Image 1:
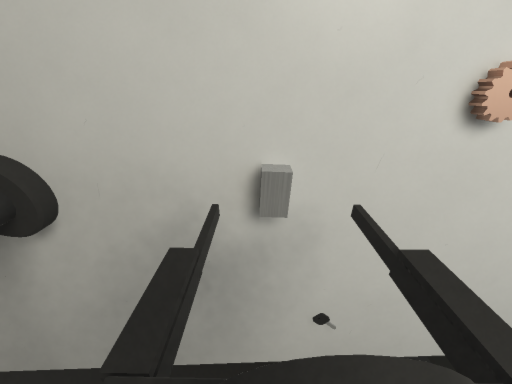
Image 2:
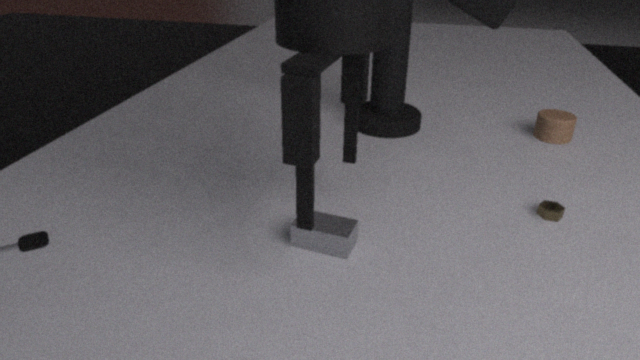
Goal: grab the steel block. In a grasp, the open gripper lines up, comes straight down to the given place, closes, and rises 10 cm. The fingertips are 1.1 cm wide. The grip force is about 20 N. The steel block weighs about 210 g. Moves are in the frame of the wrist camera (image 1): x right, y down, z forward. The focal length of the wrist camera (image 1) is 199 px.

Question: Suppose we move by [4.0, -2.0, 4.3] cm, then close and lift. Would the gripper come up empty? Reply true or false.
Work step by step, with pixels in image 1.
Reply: Open fingertips: [267, 185] and [371, 185]
Their height above the table: 0.5 cm
Way in: a finger hits the steel block at [263, 187].
Answer: true

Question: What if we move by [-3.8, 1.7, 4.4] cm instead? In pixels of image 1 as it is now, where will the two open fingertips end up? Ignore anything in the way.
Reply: [189, 222] and [292, 222]

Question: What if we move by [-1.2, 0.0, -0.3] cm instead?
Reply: [203, 209] and [338, 210]
